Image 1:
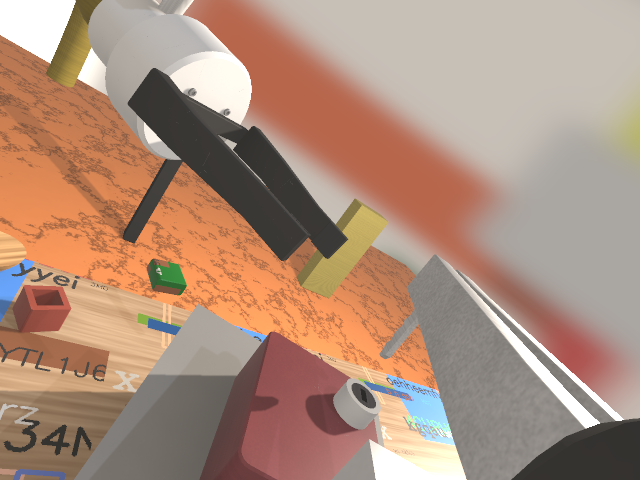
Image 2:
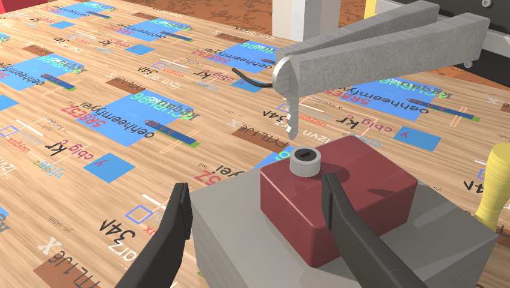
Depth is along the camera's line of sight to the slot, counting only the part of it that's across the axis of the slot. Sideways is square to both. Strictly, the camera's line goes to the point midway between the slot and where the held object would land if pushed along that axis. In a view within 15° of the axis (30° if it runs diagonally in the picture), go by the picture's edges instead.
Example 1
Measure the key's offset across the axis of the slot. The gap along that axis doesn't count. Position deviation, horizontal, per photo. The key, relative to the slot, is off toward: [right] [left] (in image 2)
Left
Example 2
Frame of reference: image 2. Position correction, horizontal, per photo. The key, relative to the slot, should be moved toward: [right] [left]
Right
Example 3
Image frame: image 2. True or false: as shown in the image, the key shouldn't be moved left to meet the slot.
True
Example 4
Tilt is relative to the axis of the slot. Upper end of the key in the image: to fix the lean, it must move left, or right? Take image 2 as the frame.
right
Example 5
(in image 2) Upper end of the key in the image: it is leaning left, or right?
left
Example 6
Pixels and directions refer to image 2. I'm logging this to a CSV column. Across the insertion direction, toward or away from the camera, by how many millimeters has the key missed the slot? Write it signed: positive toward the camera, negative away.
6
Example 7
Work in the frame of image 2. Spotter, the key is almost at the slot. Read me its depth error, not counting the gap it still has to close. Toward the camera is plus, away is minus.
+6 mm
